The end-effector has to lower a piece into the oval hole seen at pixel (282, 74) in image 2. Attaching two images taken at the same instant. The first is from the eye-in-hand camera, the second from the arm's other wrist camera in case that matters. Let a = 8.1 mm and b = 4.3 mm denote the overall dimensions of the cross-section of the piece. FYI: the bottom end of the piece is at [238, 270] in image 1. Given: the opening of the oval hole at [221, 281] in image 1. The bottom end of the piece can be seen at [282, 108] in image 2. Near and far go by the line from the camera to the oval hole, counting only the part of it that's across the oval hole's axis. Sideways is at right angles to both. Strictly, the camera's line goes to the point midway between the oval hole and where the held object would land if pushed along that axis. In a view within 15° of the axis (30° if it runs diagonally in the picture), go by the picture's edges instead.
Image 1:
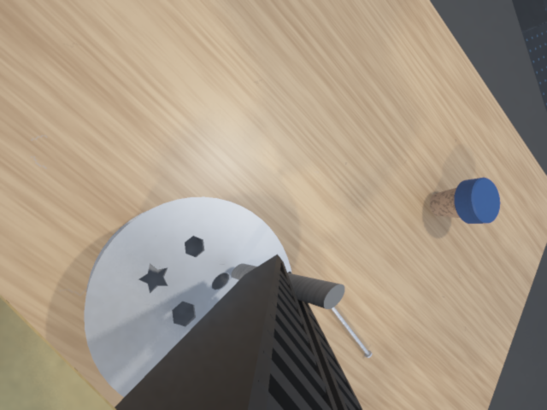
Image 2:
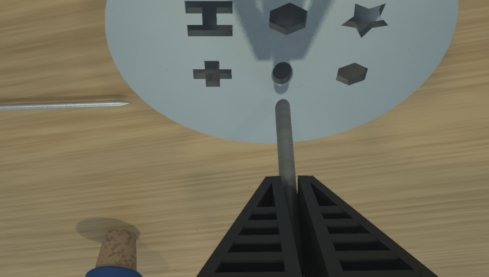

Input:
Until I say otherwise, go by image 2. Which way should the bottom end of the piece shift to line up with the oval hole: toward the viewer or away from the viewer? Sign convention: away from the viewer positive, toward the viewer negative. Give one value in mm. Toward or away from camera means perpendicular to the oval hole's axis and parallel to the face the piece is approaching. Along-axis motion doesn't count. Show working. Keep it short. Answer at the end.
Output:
Image 2: tip at [282, 108], oval hole at [282, 74]
Image 1: tip at [238, 270], oval hole at [221, 281]
Let g be the gap along the axis, d the offset away from image 2's camera, and s the offset to the right in image 2
s ≈ -0.6 mm
In image 2 it looks 9.6 mm out along the axis: 0.74 g + 0.67 d = 9.6
In image 1 it looks -6.7 mm across the axis (down is positive): -0.92 d - 0.4 s = -6.7
Solving: g = 6.1 mm, d = 7.5 mm
Answer: -7.5
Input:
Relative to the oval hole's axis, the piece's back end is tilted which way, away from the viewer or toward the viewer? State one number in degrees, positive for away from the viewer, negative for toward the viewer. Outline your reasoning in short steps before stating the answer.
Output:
Tip at [282, 108]
30 mm back along its center line: [289, 200]
If it were straight, that would be at [288, 200]
The difference has a component of 0.6 px toward the viewer
At about 1.89 px/mm, that's 0.6 / 1.89 = 0.3 mm
Its back end leans asin(0.3 / 30) = 1° that way, so its tip points away from the viewer
Answer: -1
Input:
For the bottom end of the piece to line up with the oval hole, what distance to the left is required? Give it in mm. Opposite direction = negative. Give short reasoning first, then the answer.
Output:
Tip at [282, 108], oval hole at [282, 74]
Gap along the axis ≈ 6.1 mm
Pushed straight in, it lands at [281, 91]
Its miss has a component of 2.0 px to the left
Scale that way ≈ 3.49 px/mm
Offset = 2.0 / 3.49 = 0.6 mm
Answer: -0.6
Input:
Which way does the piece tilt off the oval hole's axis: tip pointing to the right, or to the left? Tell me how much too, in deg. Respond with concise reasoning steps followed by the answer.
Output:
Tip at [282, 108]
30 mm back along its center line: [289, 200]
If it were straight, that would be at [288, 200]
The difference has a component of 0.4 px to the right
At about 3.95 px/mm, that's 0.4 / 3.95 = 0.1 mm
Its back end leans asin(0.1 / 30) = 0° that way
Answer: 0°
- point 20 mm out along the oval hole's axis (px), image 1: [237, 287]
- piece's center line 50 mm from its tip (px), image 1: [297, 286]
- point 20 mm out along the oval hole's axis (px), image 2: [286, 131]
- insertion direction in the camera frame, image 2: [-0.01, -0.82, 0.57]
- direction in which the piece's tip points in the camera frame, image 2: [-0.01, -0.81, 0.58]
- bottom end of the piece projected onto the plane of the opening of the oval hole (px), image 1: [233, 269]
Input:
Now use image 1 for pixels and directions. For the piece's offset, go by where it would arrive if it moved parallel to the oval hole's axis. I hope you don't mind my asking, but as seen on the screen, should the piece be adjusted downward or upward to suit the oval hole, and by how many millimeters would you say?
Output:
Downward, 6.5 mm
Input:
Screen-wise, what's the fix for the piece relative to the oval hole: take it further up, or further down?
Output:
Take it further down on the screen.
